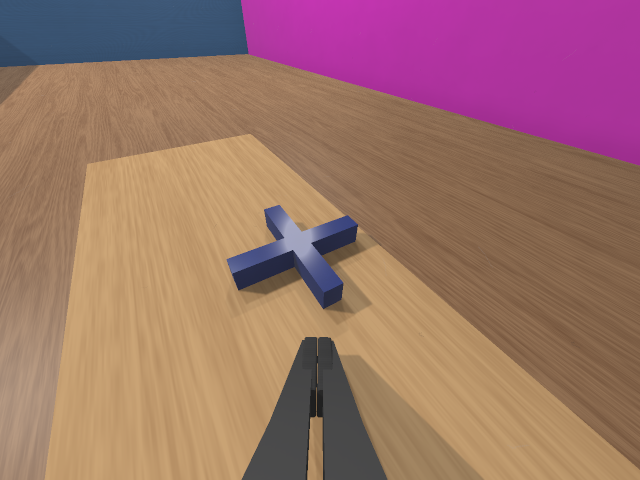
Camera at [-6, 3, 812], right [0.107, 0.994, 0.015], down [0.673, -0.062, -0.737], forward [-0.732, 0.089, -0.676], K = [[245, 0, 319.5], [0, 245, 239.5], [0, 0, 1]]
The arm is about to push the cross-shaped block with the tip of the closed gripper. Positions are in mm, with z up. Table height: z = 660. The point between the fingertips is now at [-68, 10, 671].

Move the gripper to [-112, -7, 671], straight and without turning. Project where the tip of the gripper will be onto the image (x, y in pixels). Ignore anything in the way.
[286, 287]

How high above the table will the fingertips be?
11 mm

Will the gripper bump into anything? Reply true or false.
false

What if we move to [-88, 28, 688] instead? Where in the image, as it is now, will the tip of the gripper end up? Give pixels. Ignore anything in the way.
[344, 297]

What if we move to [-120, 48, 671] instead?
[360, 272]

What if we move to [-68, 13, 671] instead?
[322, 346]

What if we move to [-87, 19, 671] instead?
[327, 316]

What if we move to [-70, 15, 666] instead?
[325, 346]

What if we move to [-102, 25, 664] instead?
[333, 301]
